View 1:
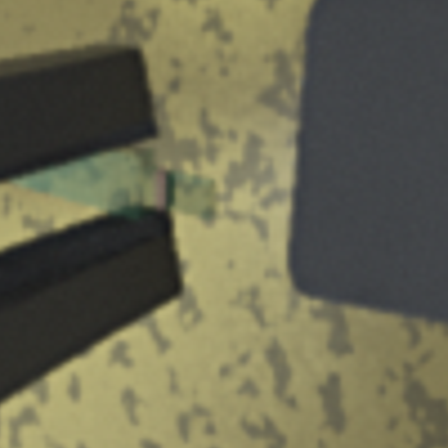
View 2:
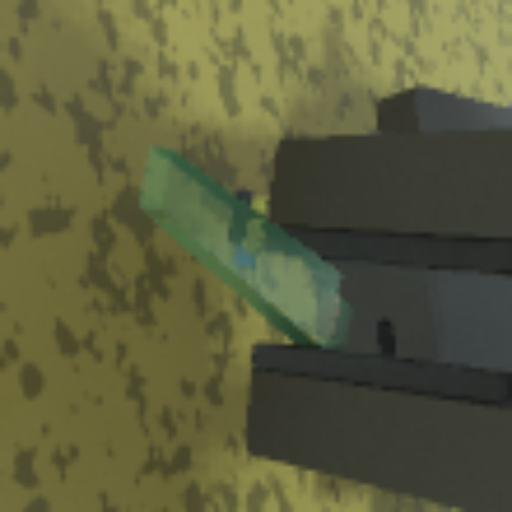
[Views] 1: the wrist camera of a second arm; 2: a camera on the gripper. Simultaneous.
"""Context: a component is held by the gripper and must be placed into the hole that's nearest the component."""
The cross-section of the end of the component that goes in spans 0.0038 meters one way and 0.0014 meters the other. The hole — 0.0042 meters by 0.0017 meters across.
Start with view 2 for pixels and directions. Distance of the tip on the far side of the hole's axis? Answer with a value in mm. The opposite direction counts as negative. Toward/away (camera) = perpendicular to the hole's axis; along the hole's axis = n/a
-1.9
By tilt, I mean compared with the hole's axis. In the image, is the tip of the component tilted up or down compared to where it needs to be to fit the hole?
down
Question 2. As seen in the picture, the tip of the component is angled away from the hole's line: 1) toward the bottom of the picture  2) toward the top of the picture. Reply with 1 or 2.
1
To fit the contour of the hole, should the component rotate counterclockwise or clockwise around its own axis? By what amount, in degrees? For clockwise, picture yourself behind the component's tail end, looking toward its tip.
Can't tell exactly from this view: probably between 14° counterclockwise and 44° counterclockwise. I'd look again from closer, or from another side.
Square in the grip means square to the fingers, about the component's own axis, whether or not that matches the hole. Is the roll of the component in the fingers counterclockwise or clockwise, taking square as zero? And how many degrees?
Hard to tell from this view: somewhere between 7° clockwise and 22° counterclockwise. A closer look or another angle would help.
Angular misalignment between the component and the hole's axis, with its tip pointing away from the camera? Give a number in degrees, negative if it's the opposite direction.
15
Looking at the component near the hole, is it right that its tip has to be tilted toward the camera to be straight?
Yes
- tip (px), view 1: [212, 199]
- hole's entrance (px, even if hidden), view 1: [331, 220]
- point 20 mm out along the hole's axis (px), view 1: [168, 198]
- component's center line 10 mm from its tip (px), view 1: [115, 177]
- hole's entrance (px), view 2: [385, 342]
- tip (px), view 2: [341, 326]
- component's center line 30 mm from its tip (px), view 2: [217, 228]
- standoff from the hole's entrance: 12.0 mm
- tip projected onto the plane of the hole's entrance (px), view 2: [404, 331]
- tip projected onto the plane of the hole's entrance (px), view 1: [314, 214]
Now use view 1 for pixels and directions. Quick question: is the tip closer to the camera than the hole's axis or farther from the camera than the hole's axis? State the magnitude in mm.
closer, 2.2 mm
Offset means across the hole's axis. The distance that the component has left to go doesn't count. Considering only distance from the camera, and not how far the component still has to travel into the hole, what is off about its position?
It is too close to the camera
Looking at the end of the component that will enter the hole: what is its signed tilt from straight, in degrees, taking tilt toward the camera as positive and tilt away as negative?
-17°
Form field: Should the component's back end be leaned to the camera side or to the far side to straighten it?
The back end should be leaned 17° to the far side.
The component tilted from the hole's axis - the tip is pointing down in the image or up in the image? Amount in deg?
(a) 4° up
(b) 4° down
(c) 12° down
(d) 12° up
b
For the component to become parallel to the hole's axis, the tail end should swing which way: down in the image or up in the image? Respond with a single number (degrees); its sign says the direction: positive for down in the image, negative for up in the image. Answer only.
4
